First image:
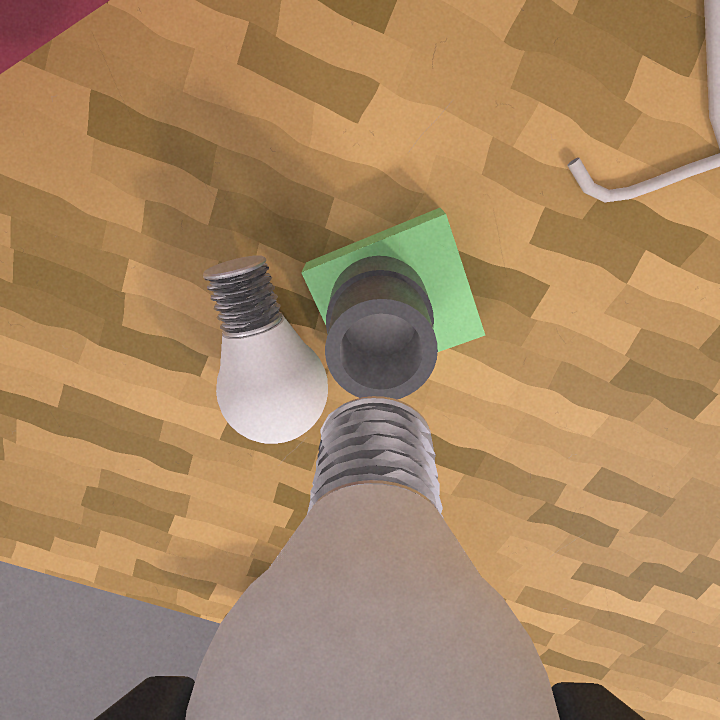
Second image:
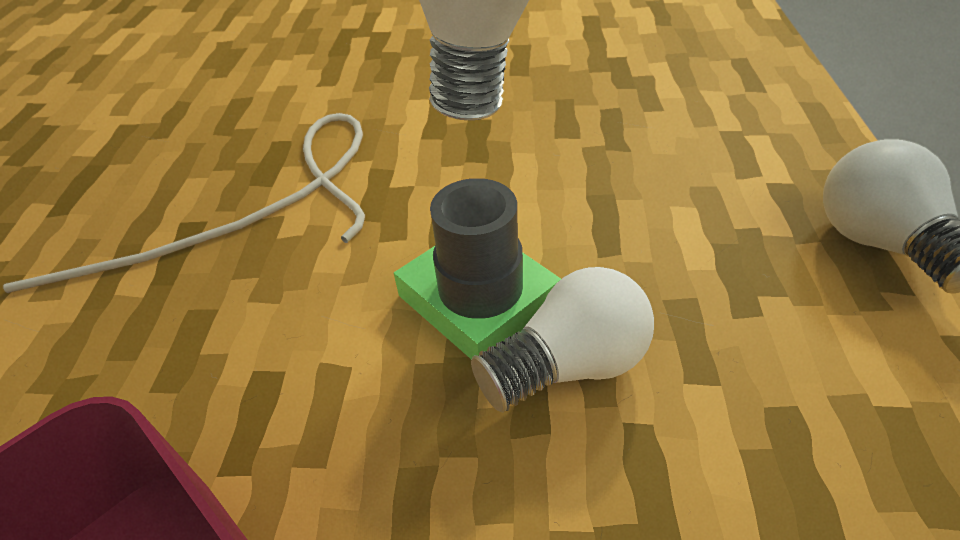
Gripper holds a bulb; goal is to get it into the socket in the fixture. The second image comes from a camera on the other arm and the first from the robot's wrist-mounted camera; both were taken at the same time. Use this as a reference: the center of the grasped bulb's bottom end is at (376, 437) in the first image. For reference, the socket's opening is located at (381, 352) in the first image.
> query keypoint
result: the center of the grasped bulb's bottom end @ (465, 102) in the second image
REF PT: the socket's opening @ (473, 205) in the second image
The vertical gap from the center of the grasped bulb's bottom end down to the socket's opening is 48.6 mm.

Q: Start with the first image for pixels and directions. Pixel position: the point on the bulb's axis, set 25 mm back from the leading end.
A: (374, 528)
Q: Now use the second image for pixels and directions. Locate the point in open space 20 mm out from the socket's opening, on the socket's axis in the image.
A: (470, 165)
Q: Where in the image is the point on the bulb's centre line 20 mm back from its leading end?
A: (469, 47)
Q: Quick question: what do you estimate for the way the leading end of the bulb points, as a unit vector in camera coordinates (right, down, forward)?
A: [-0.09, 0.71, 0.70]
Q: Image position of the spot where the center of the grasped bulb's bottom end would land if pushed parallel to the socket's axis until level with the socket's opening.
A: (474, 208)
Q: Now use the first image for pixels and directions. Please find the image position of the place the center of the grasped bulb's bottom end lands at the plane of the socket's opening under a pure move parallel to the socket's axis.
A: (374, 351)
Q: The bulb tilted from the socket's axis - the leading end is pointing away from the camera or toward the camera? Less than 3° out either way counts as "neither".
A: toward
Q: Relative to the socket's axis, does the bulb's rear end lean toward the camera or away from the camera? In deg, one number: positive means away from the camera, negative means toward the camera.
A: 8
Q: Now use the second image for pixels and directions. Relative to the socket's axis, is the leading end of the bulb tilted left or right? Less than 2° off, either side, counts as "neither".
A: left
